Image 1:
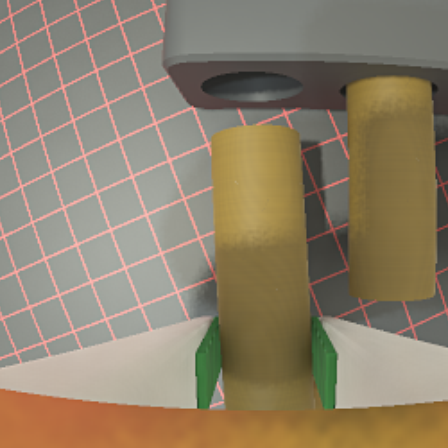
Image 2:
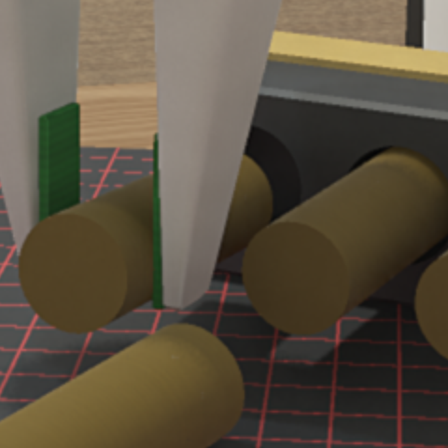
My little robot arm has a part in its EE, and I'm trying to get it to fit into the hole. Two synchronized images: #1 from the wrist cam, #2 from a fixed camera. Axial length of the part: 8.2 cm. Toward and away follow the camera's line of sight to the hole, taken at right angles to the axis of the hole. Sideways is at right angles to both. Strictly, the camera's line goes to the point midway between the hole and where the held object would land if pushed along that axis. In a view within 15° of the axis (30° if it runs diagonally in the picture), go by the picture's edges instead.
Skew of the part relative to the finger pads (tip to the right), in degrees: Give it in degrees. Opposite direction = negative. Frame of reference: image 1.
-3
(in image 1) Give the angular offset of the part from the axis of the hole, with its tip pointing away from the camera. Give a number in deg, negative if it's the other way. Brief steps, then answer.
If it were straight, the part would be seen about 79° from end-on
It's seen about 75° from end-on
Its back end leans 79 - 75 = 4° nearer to the camera, so its tip points further from the camera
So: 4
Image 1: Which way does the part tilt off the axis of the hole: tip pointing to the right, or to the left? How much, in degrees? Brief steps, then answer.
Tip at (255, 137)
50 mm back along its center line: (264, 308)
If it were straight, that would be at (255, 307)
The difference has a component of 8.6 px to the right
At about 3.44 px/mm, that's 8.6 / 3.44 = 2.5 mm
Its back end leans asin(2.5 / 50) = 3° that way, so its tip points to the left
So: Left, 3 degrees
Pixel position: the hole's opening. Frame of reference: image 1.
(252, 88)
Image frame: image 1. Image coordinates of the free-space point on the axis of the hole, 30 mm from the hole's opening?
(251, 187)
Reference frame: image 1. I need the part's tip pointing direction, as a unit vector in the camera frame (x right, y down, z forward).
[-0.05, -1.00, 0.08]
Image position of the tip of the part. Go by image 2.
(224, 200)
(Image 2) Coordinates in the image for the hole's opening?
(247, 181)
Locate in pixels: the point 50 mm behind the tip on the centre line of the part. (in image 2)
(137, 242)
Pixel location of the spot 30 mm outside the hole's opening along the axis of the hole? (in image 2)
(193, 212)
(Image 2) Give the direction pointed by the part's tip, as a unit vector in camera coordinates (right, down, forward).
[0.39, -0.14, 0.91]
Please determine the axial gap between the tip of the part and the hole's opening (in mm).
15.2 mm
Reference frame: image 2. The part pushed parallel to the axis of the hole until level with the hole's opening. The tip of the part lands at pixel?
(250, 184)
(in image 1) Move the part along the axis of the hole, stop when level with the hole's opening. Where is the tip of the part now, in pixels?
(255, 88)
